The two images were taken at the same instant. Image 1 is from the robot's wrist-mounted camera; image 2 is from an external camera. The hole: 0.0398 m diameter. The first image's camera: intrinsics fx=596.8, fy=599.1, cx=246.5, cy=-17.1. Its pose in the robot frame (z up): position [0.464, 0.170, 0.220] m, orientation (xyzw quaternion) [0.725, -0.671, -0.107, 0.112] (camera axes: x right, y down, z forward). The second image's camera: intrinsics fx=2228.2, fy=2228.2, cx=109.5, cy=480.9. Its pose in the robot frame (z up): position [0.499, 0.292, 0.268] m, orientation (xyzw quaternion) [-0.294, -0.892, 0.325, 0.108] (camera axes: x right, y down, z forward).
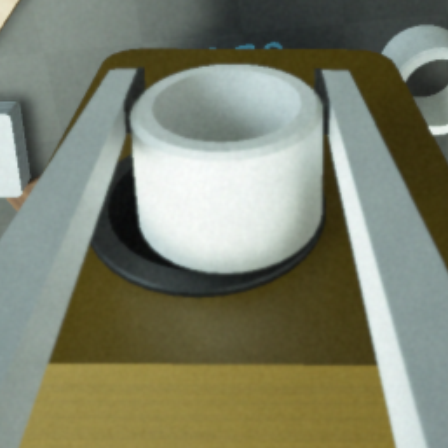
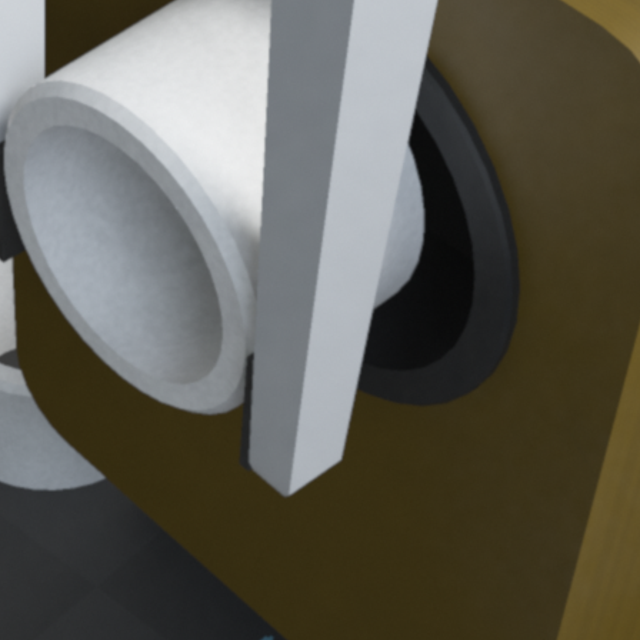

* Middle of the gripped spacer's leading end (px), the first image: (230, 204)
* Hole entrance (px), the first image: (207, 196)
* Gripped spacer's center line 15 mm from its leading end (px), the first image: (228, 138)
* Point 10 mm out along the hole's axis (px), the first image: (206, 154)
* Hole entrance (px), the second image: (326, 194)
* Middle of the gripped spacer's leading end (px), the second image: (288, 146)
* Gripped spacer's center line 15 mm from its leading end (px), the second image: (178, 219)
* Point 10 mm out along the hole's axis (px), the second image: (252, 240)
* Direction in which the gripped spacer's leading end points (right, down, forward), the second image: [0.74, -0.53, 0.42]
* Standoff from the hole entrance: 0.8 mm
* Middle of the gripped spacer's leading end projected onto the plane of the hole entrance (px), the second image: (294, 143)
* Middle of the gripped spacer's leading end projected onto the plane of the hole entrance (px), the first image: (230, 208)
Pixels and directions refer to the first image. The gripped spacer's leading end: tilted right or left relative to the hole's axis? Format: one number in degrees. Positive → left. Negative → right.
-2
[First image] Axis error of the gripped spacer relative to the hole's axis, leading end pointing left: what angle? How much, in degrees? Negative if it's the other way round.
-2
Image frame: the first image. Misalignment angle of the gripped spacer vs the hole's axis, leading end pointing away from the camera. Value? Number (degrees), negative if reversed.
-1
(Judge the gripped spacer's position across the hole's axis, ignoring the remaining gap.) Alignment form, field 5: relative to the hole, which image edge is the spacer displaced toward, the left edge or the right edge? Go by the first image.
Right edge
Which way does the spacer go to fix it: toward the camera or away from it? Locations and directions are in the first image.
Away from the camera, 3.7 mm.
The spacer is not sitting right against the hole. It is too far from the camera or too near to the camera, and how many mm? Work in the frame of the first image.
Too near to the camera, by 3.7 mm.
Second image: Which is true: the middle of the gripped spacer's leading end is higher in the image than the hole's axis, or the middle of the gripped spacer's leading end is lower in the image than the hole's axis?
Higher
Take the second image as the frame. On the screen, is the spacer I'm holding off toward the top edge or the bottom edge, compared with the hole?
top
